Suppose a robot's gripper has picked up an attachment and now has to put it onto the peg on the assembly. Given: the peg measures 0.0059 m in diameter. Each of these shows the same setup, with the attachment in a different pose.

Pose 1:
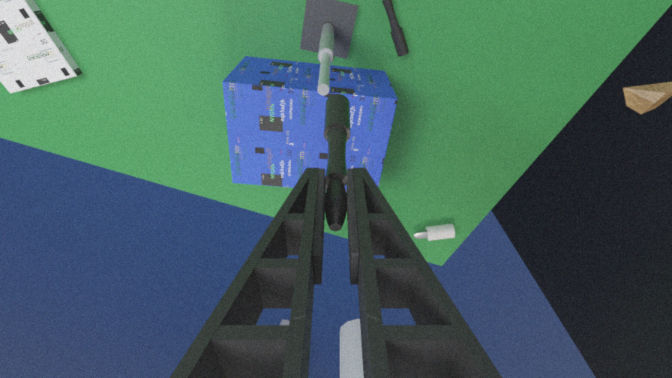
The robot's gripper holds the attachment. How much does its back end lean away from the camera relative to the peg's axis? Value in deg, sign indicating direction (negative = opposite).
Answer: 12
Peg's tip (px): [323, 89]
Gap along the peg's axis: 11.4 mm

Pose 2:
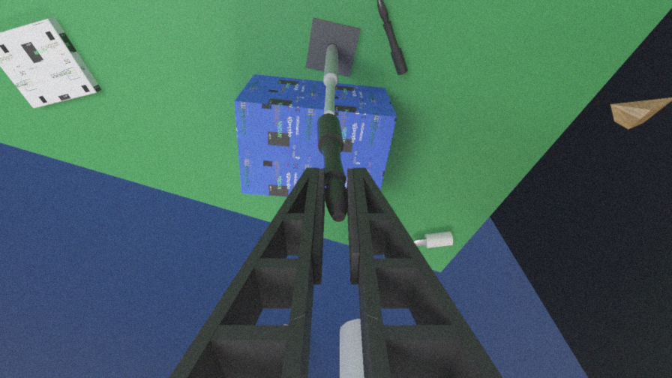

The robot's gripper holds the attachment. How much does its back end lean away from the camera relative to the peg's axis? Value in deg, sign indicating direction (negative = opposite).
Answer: 0
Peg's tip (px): [329, 115]
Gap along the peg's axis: 20.9 mm

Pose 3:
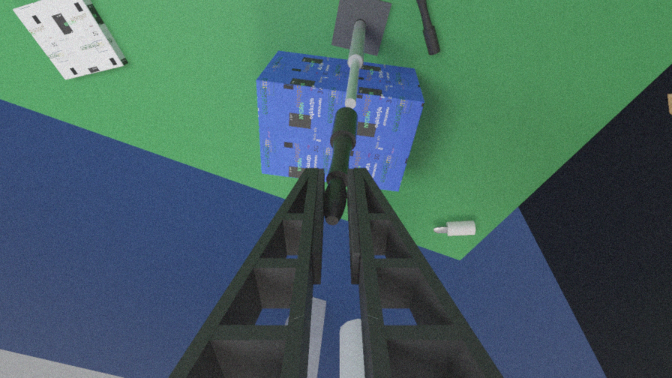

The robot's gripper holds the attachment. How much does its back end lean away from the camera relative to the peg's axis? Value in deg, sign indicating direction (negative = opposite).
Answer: 0
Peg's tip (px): [350, 103]
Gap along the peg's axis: 16.0 mm

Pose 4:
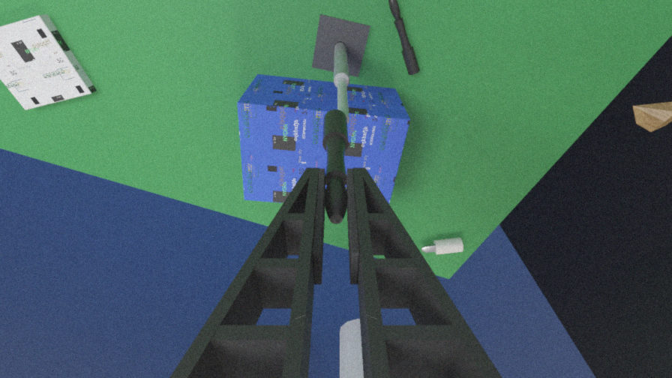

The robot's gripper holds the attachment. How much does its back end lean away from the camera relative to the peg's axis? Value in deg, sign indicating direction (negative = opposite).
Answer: 3
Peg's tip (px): [343, 119]
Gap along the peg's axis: 3.3 mm

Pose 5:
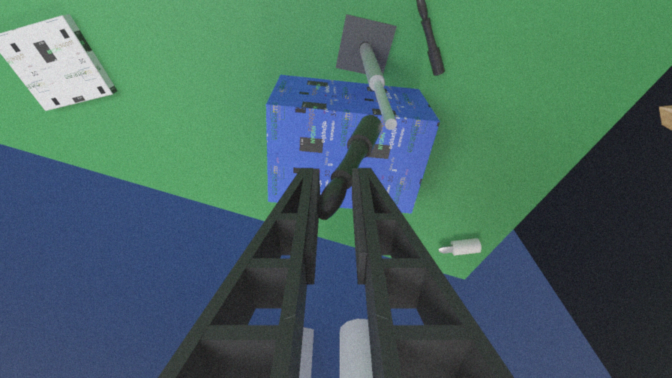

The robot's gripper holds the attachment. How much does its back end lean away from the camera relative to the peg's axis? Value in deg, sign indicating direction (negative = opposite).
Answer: -6
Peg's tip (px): [391, 124]
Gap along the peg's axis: 1.8 mm

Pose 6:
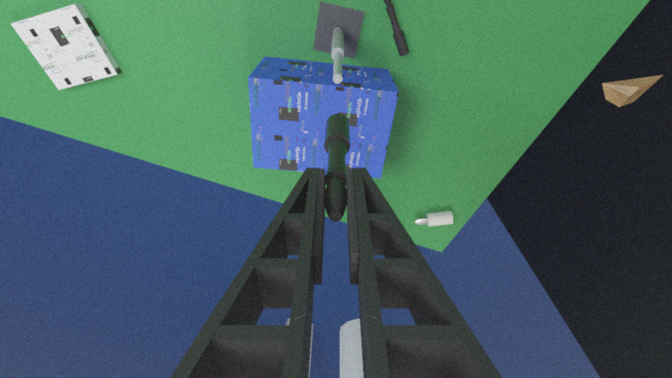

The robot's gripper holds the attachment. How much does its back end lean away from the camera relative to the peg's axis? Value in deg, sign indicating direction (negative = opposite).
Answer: 0
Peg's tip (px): [337, 78]
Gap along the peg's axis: 54.4 mm
